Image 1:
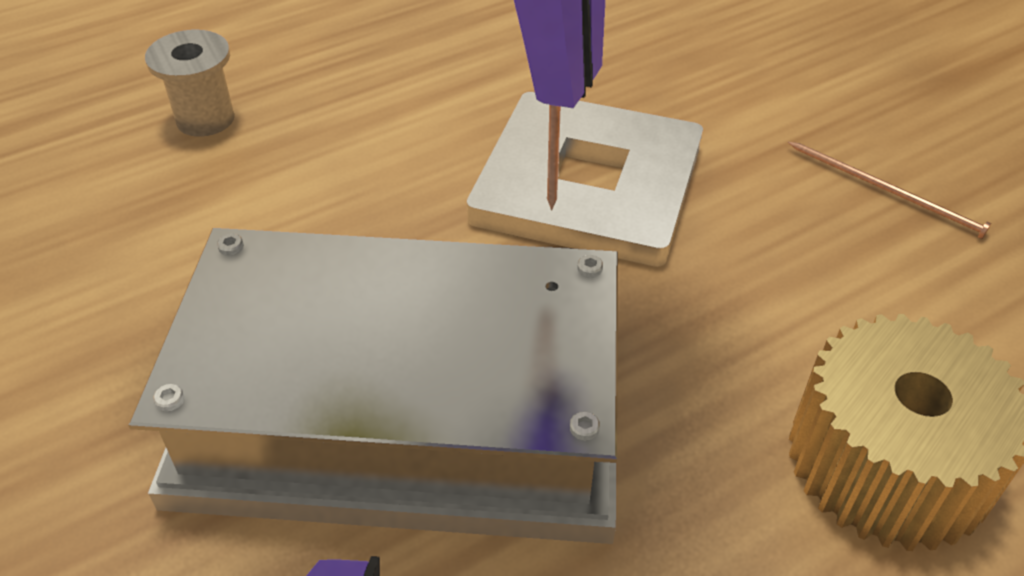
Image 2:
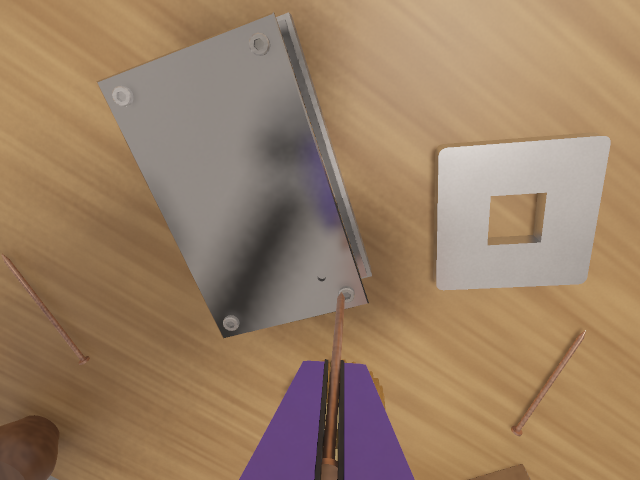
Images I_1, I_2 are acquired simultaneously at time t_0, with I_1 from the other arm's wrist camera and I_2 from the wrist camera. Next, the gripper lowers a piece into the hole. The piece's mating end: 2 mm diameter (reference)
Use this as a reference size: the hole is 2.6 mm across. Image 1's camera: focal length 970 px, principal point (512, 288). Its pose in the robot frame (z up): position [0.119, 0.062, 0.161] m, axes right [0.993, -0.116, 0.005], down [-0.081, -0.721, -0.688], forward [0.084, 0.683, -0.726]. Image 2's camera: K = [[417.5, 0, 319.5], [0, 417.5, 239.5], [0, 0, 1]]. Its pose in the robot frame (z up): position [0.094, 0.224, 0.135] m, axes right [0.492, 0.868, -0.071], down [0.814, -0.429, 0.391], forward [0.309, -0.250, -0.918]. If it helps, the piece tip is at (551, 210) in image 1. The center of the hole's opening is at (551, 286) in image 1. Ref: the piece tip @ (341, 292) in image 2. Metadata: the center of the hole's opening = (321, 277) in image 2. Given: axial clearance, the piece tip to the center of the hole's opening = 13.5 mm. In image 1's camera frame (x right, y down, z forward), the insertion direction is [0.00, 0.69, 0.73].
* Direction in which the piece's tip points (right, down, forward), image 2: [0.09, -0.39, 0.92]
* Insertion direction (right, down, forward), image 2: [0.07, -0.39, 0.92]
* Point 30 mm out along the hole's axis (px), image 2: (312, 339)
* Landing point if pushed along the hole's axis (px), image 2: (342, 269)
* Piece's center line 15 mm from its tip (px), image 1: (553, 147)

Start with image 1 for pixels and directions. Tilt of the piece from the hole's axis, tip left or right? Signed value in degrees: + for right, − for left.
1
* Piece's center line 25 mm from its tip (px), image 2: (336, 352)
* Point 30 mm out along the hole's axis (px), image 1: (558, 164)

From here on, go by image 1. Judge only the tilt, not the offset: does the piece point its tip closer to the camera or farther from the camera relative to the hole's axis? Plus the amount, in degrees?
1° farther

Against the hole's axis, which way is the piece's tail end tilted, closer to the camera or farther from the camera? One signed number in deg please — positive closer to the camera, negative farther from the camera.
1

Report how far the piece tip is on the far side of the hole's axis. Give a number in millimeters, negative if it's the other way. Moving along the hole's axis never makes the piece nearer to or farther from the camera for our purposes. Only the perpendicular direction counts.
6.8
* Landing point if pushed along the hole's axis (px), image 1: (549, 261)

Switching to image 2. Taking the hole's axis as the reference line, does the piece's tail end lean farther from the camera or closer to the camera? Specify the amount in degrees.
0°

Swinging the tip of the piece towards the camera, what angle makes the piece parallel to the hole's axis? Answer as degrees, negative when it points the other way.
0

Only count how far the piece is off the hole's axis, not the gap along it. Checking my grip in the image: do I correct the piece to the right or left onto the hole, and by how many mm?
Left, 5.9 mm

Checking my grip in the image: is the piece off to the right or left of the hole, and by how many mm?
Right, 5.9 mm
